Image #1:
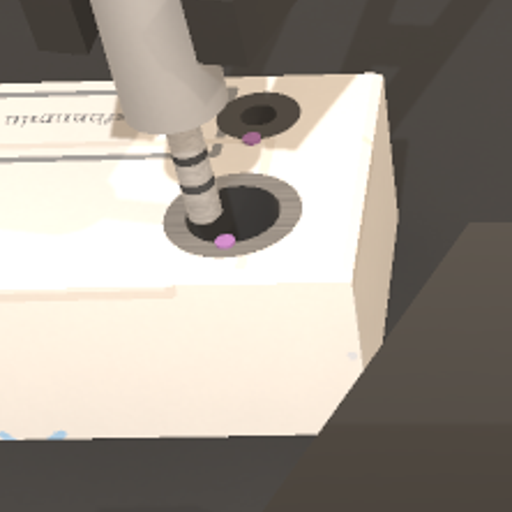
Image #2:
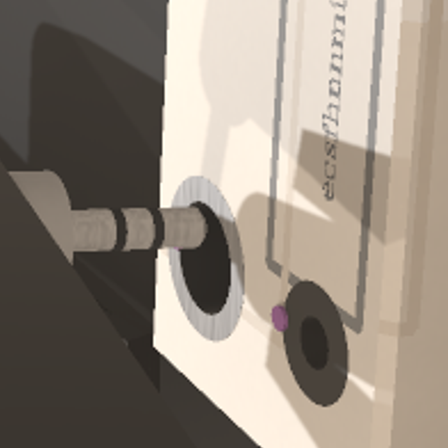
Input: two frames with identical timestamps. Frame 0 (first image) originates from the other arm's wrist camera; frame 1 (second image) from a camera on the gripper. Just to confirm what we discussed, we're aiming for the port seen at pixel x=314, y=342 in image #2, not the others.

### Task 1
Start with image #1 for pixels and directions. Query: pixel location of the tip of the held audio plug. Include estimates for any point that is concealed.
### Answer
(206, 216)
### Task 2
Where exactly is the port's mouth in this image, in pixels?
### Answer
(258, 115)
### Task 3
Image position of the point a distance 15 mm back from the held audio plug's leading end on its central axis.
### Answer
(173, 95)
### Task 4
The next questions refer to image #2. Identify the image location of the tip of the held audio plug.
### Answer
(200, 226)
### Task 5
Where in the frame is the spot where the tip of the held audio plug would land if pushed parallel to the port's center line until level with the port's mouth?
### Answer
(202, 226)
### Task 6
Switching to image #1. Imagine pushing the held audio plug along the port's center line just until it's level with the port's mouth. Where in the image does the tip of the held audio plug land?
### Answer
(206, 218)
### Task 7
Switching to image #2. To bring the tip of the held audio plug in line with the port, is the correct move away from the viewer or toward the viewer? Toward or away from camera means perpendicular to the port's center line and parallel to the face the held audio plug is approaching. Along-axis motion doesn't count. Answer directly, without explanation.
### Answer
toward
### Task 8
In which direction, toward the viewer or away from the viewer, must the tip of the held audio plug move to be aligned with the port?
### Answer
toward
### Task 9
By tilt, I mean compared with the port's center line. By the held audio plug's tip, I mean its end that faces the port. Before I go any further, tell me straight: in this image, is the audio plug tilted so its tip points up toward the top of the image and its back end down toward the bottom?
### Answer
No
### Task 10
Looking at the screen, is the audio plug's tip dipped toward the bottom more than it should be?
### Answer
Yes
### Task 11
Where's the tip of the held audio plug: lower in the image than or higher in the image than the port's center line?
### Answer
higher
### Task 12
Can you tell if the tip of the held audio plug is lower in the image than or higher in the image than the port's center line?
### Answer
higher
